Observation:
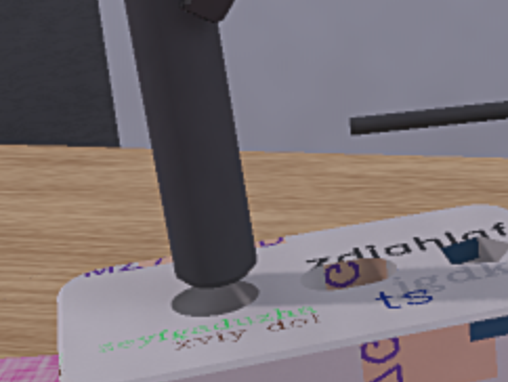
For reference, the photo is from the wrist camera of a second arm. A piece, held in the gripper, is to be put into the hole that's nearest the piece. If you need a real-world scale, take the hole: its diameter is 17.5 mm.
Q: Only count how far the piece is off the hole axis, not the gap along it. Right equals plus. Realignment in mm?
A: -1.2 mm

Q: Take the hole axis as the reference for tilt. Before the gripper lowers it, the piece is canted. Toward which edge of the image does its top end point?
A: Left

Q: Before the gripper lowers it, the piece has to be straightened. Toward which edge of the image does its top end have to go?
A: Right

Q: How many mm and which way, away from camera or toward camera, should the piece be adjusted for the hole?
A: 3.2 mm toward the camera.
